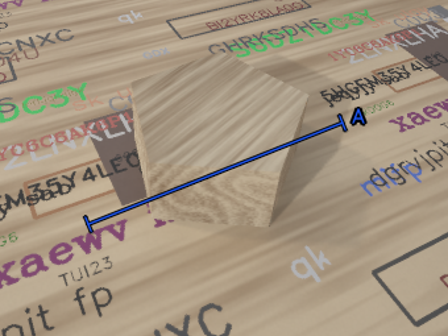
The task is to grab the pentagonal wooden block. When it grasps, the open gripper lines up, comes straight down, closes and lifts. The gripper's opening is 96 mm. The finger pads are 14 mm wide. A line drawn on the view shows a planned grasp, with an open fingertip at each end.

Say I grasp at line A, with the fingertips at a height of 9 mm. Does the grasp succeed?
Yes
